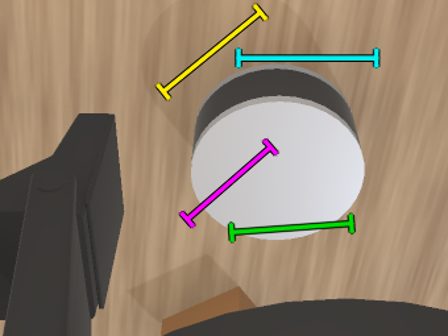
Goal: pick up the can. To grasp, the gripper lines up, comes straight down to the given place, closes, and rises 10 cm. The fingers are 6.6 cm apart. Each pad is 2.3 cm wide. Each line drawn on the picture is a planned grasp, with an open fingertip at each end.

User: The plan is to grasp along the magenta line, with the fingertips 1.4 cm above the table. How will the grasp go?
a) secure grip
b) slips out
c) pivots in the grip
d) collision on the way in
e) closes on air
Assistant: d
